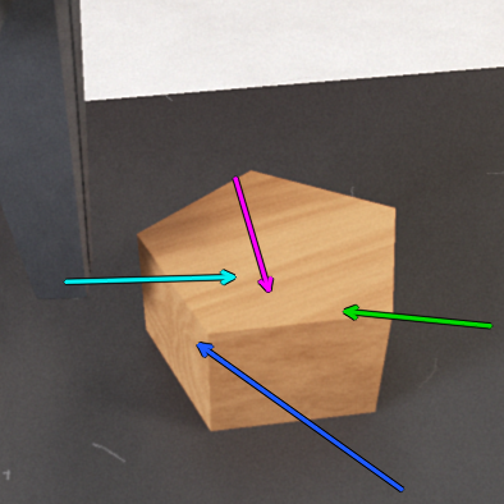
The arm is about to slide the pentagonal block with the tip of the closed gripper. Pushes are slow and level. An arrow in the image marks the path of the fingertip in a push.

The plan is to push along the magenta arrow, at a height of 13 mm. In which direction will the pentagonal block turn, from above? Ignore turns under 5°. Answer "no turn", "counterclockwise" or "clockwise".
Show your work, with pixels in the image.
The push goes from (235, 178) to (268, 289).
In the image, it goes mostly down.
The center of mass is at (273, 297). Projected to the push's height, it's at (273, 310).
The push's line passes through the center of mass.
Pushing down, through the center of mass, slides it with almost no turn.
Answer: no turn
